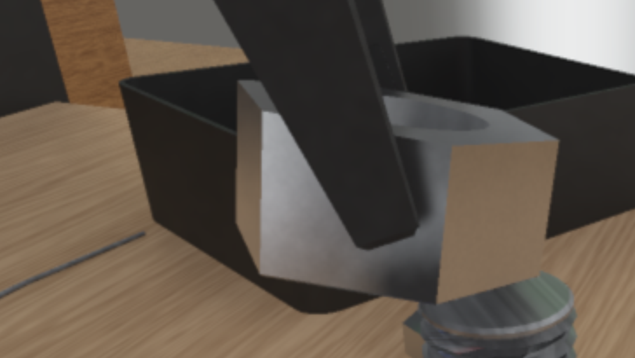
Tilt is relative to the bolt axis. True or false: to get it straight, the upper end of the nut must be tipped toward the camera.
True
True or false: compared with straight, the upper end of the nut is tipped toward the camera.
False
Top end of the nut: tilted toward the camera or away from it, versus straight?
Away
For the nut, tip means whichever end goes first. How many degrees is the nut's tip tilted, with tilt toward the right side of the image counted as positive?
-10°
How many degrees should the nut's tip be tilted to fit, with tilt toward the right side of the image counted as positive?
10°
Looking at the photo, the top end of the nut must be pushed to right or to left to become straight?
left
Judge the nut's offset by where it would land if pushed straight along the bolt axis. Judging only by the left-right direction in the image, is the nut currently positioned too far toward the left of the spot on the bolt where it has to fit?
Yes
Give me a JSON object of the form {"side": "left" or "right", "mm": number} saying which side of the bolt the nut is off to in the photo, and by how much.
{"side": "left", "mm": 15.1}
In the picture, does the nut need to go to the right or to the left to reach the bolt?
It needs to go to the right.
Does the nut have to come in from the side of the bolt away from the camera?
Yes
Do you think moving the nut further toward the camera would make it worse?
No
